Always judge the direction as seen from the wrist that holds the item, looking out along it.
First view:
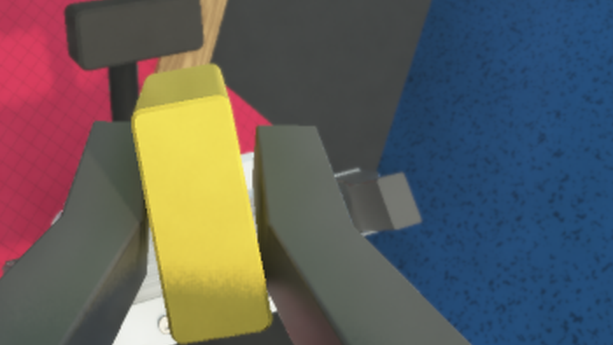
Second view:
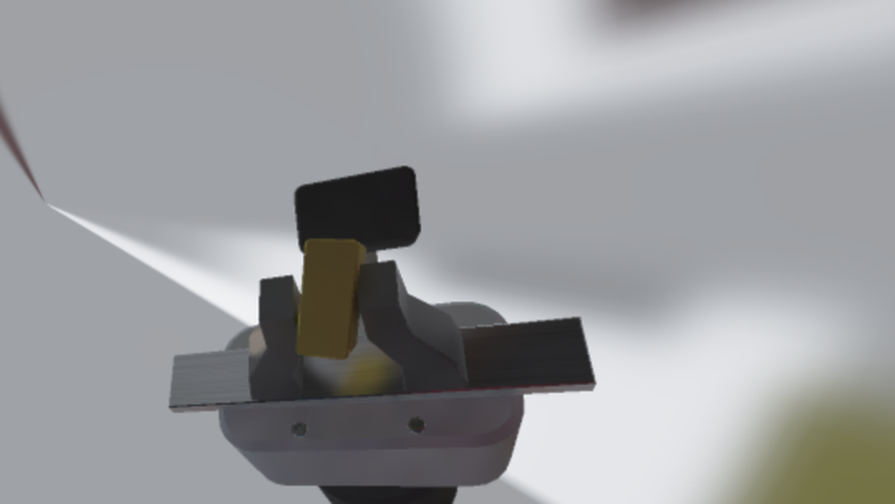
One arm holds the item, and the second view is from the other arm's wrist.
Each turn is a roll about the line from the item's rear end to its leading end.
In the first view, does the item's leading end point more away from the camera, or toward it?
Away

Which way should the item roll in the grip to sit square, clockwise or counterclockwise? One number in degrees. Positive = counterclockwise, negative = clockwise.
-11

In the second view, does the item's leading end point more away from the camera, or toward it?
Toward
